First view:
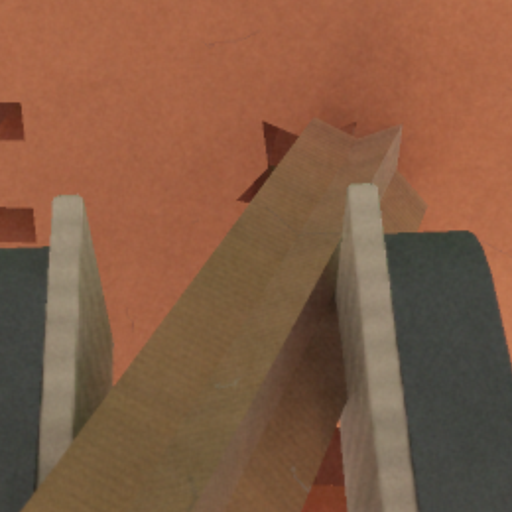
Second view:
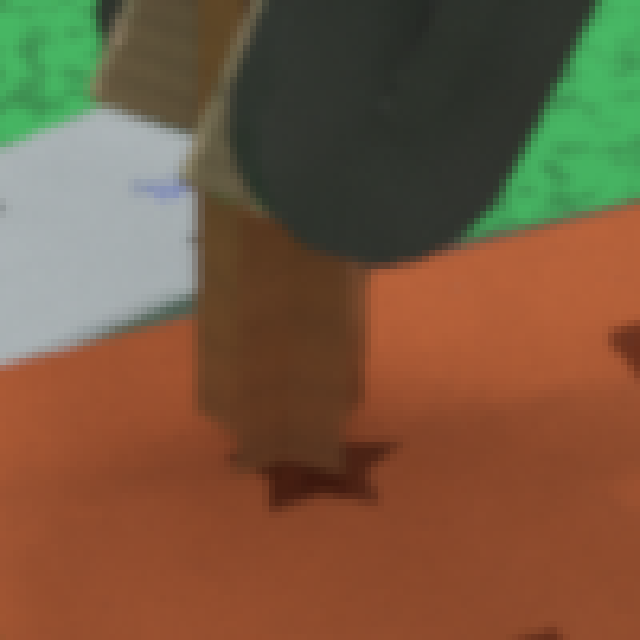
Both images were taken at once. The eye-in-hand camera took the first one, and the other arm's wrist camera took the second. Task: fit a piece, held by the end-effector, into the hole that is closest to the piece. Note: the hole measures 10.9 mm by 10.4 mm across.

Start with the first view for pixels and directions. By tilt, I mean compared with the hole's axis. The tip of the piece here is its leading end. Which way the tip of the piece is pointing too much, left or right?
It points too much to the right.
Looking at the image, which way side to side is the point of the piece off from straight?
Right
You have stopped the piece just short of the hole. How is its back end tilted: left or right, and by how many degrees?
Left, 11°
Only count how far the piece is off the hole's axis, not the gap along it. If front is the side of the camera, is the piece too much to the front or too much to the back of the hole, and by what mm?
Too much to the front, 1.1 mm.
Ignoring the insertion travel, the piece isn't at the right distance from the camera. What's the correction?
Move it farther from the camera.
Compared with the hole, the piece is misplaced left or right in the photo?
Right
